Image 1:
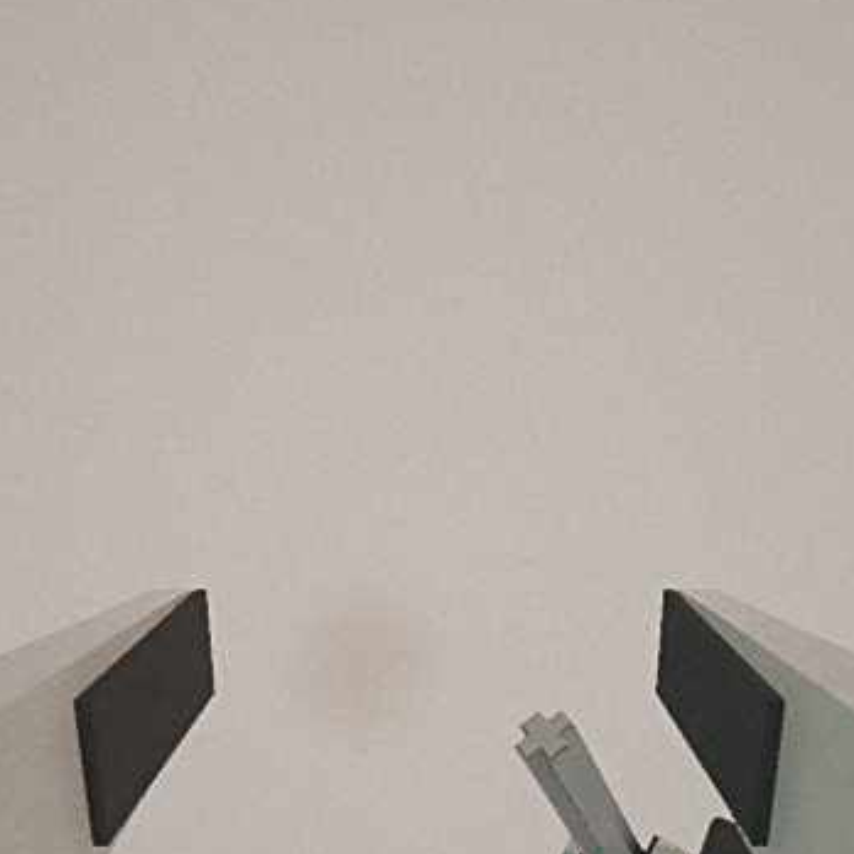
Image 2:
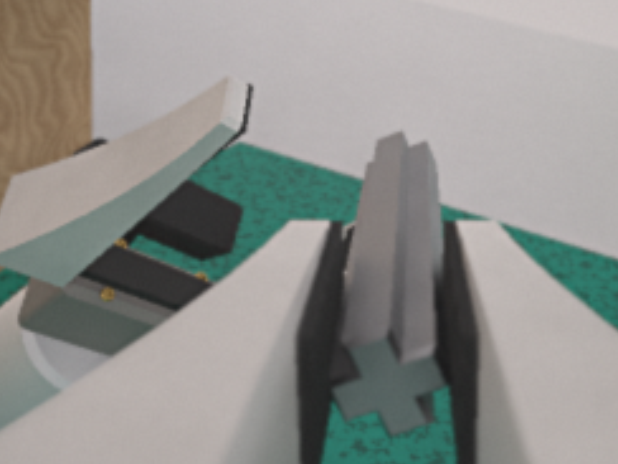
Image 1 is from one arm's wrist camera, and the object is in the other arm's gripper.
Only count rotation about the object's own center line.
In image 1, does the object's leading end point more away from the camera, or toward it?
Toward

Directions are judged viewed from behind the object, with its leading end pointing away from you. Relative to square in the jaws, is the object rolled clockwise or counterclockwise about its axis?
Counterclockwise

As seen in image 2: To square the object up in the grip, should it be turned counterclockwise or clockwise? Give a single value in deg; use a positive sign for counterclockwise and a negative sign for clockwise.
-22.2

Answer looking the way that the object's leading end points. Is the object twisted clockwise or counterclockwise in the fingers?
Counterclockwise
